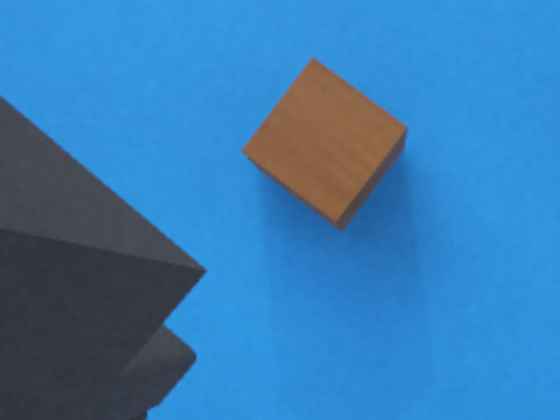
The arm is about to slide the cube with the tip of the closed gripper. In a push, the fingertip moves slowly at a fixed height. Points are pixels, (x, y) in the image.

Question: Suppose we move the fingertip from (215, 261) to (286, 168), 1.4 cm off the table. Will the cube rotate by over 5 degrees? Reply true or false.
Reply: true
